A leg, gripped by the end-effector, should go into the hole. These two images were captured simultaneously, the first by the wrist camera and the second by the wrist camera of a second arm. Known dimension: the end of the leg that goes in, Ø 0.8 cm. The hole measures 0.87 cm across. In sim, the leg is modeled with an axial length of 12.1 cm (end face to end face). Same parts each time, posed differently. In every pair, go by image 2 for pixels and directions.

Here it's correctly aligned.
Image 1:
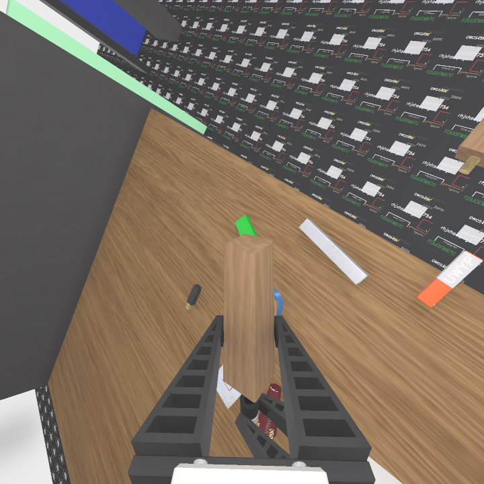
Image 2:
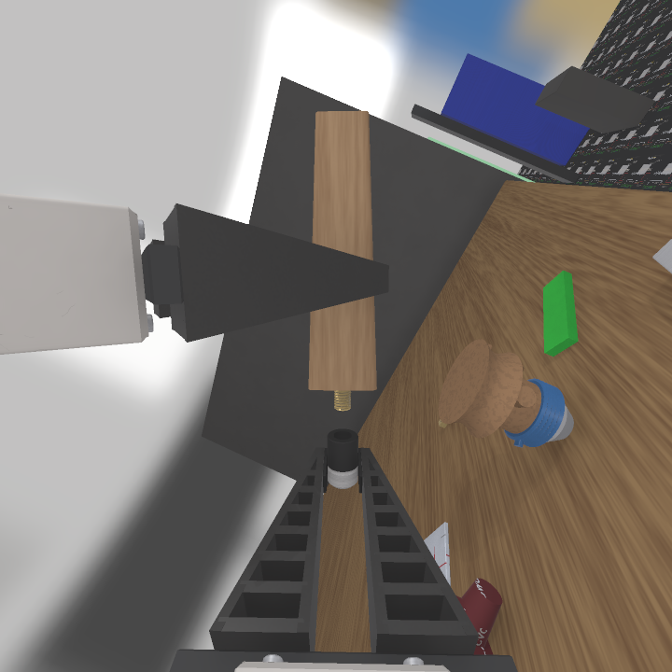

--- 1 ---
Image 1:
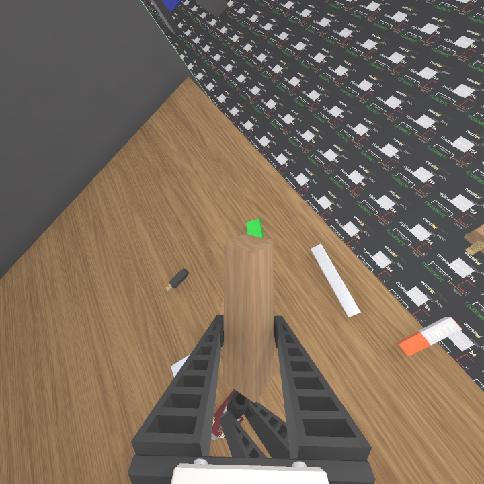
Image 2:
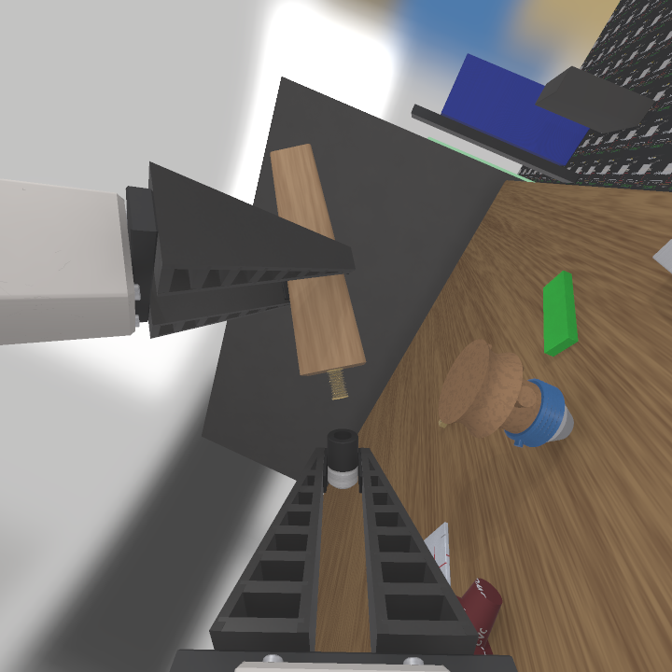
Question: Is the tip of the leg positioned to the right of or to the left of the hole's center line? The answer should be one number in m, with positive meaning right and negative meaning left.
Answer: -0.0010

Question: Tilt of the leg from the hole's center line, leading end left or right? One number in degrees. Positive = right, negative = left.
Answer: 11

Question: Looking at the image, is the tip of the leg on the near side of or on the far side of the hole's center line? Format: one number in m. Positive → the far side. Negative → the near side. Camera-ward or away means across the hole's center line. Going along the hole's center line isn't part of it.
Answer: -0.0014

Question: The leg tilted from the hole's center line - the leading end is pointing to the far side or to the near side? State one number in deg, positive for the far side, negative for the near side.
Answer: -17

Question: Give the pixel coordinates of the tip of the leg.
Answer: [340, 398]

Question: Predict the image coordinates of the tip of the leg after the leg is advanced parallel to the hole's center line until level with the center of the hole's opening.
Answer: [340, 436]

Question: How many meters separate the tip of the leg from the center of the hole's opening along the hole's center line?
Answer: 0.0188 m
